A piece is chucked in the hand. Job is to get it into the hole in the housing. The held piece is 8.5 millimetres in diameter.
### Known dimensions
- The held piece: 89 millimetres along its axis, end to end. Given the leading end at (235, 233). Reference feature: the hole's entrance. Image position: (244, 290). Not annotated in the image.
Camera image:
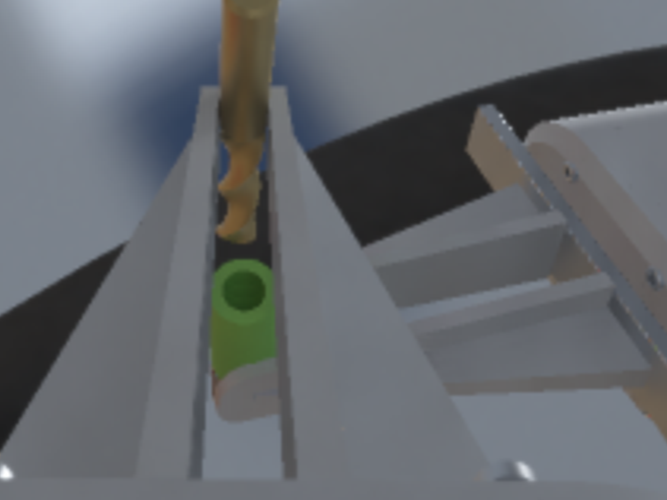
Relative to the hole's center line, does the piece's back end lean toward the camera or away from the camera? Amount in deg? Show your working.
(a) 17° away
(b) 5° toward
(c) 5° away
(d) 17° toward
If it were straight, the piece would be seen about 38° from end-on
It's seen about 21° from end-on
Its back end leans 38 - 21 = 17° toward the camera, so its leading end points away from the camera
=> d
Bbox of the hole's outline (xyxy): [222, 270, 265, 311]
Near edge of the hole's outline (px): (244, 311)
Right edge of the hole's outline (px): (265, 290)
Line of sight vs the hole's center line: 35°
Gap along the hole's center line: 21.1 mm
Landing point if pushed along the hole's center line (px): (235, 297)
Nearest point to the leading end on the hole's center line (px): (244, 226)
